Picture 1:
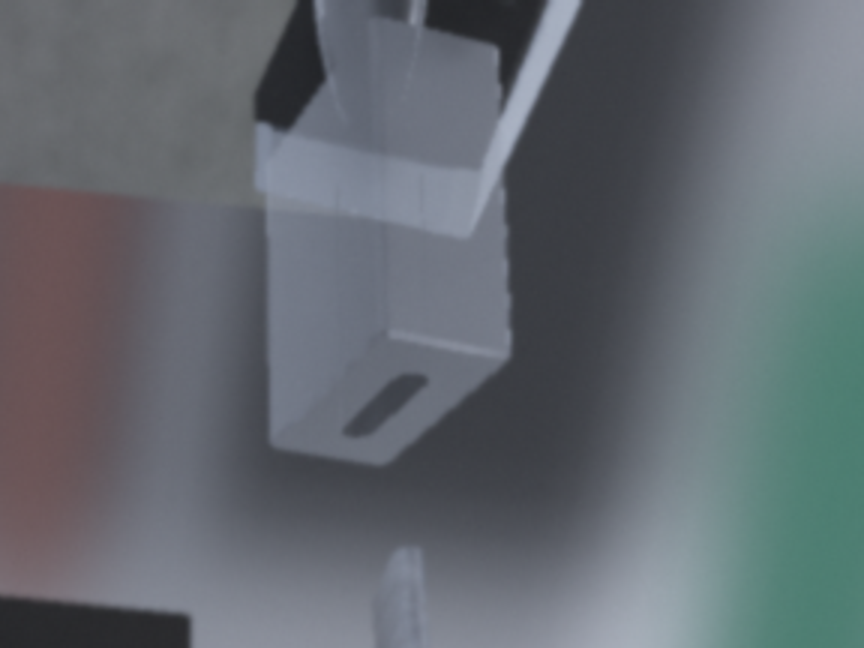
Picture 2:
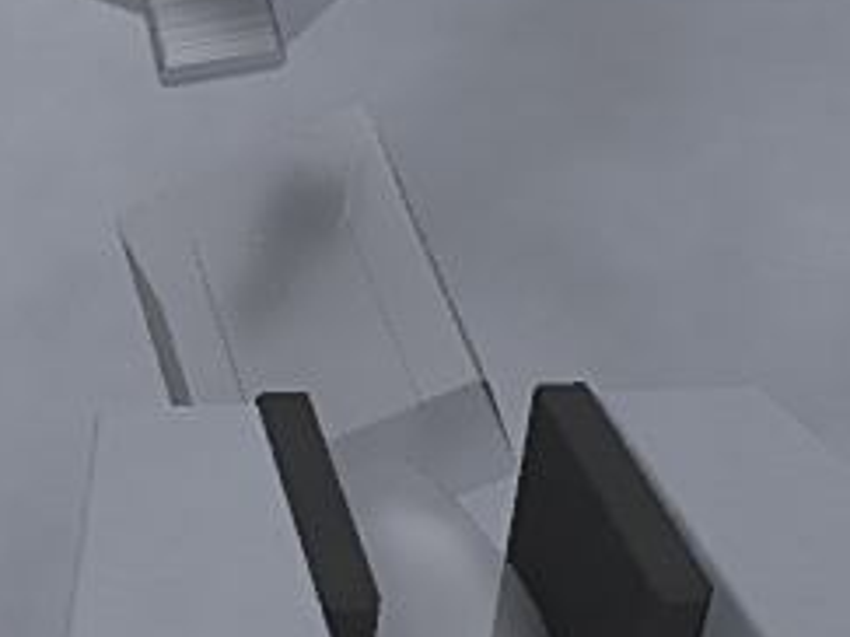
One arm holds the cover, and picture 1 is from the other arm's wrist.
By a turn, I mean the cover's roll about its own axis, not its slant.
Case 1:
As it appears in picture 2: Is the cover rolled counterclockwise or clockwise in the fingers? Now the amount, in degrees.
23.9° counterclockwise
